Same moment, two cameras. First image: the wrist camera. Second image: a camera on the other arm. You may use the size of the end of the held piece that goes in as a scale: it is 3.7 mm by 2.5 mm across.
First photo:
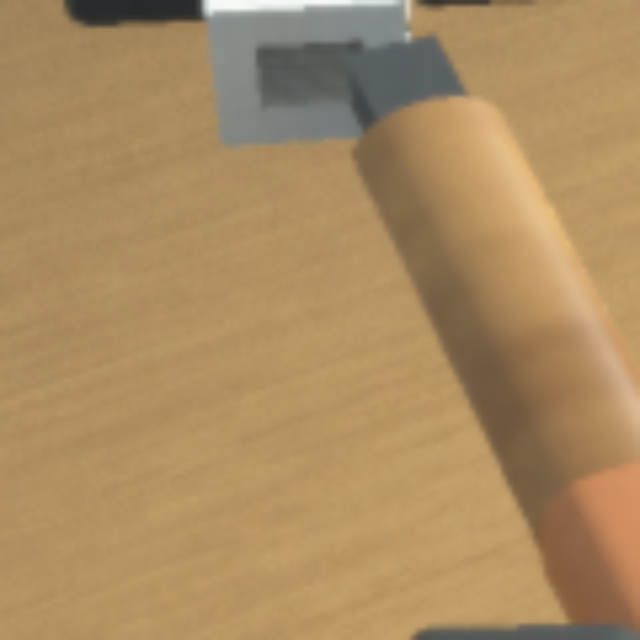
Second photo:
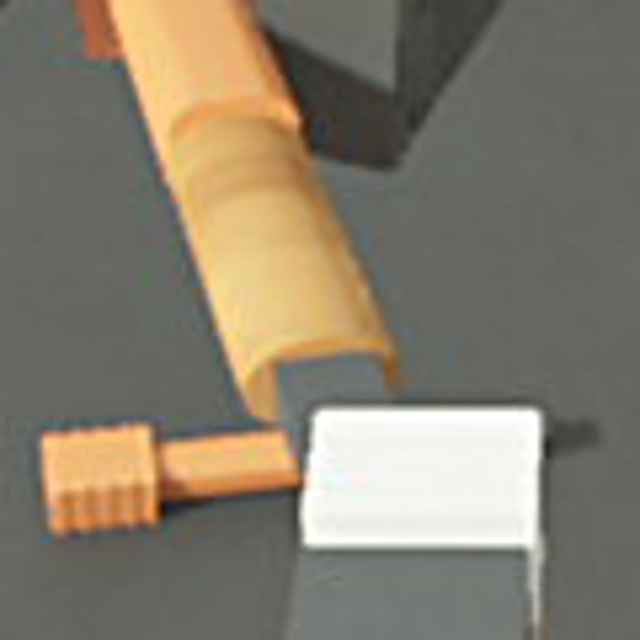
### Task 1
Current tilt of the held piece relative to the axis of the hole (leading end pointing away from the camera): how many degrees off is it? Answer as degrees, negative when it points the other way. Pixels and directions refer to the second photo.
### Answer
-9
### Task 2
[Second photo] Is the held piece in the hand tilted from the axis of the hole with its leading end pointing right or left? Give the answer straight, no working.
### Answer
right
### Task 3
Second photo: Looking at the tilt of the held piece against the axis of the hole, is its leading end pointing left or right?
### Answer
right
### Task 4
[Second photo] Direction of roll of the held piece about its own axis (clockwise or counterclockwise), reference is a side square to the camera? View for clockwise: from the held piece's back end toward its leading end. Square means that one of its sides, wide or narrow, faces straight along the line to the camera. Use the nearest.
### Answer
counterclockwise
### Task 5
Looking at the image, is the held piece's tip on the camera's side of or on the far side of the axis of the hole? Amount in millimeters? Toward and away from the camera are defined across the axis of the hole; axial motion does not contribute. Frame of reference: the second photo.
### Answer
0.5 mm to the camera's side
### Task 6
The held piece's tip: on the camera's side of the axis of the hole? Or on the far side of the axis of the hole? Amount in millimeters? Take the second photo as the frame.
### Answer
0.5 mm to the camera's side
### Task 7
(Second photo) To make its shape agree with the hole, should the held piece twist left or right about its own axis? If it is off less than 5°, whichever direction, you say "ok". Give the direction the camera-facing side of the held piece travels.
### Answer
ok
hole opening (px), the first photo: (312, 74)
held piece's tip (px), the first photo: (391, 66)
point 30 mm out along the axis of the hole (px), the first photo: (312, 572)
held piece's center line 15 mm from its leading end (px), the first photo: (514, 308)
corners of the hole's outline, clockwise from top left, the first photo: (255, 46), (363, 40), (368, 101), (261, 108)
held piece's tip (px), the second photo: (345, 444)
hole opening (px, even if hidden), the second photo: (431, 483)
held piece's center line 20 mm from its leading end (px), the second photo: (257, 214)
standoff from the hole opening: 1.2 mm
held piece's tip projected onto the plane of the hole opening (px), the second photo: (343, 463)
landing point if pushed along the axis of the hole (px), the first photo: (390, 50)
